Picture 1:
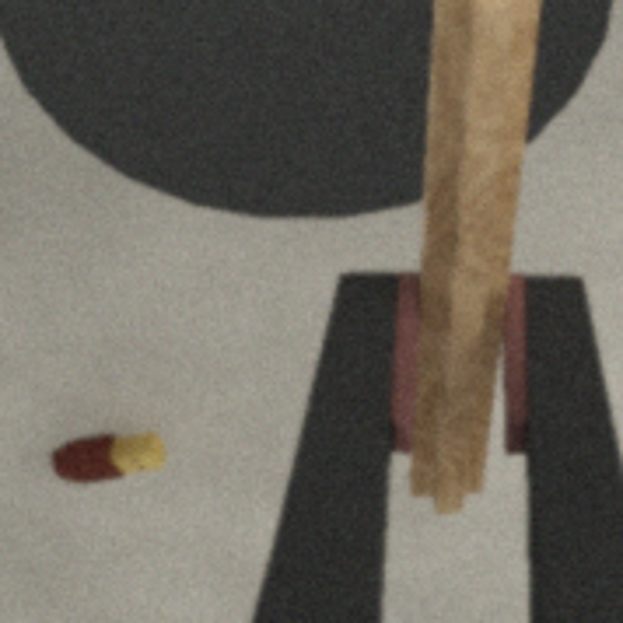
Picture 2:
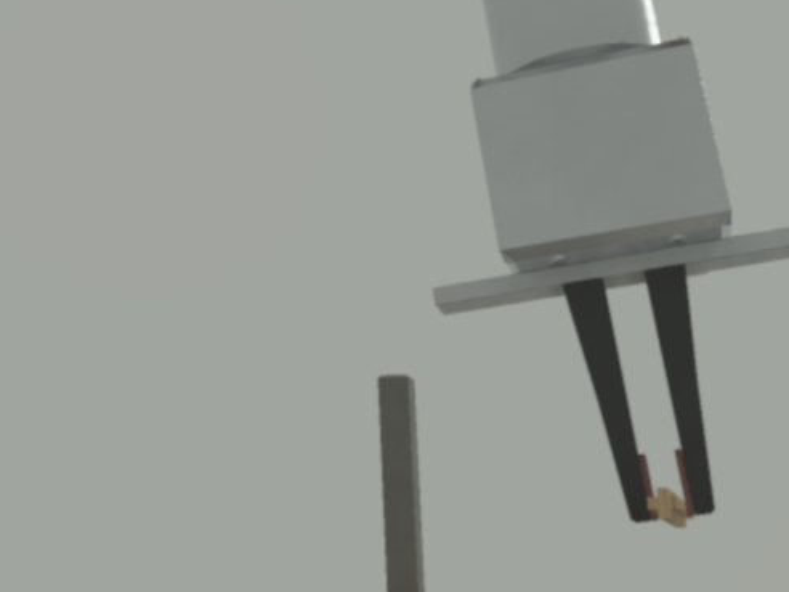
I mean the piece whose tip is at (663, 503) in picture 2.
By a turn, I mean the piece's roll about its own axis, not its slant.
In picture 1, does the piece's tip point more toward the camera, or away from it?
Away
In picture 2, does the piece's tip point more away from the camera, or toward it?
Toward
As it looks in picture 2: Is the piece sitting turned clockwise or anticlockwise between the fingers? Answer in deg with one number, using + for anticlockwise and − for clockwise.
-7
